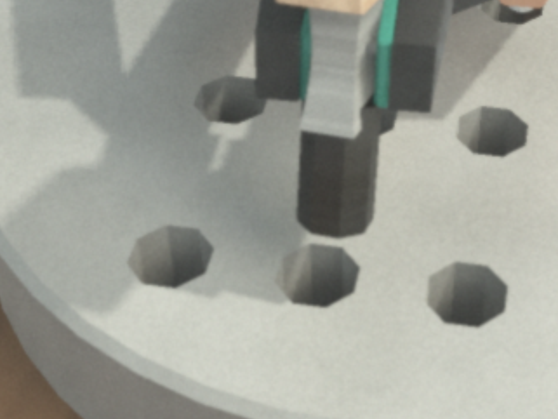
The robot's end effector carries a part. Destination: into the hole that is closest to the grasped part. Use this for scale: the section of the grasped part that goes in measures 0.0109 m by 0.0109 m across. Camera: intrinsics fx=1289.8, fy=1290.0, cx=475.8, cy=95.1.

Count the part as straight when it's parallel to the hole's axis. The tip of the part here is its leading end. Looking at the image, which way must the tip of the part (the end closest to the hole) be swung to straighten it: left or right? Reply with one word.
right
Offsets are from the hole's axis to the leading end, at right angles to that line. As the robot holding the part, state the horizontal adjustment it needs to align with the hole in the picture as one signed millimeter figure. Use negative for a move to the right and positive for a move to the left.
+2.9 mm
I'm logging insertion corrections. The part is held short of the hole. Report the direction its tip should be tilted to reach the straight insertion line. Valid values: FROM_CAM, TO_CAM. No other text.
FROM_CAM
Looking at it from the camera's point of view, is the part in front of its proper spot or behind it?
behind
